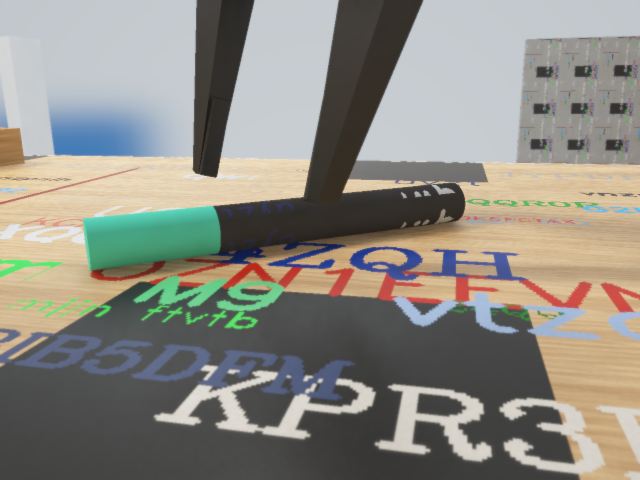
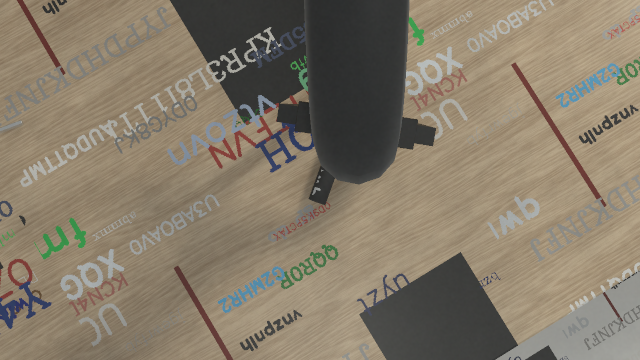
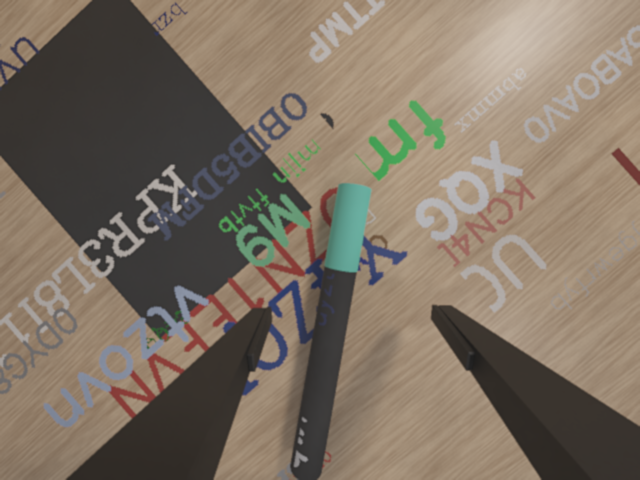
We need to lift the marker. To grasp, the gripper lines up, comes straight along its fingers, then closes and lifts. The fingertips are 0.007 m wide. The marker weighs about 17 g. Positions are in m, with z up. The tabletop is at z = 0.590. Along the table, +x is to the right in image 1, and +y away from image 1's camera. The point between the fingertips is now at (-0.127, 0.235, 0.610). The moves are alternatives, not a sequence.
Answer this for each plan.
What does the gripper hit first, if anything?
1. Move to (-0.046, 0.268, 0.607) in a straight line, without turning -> Nothing
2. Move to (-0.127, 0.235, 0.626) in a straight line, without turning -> Nothing
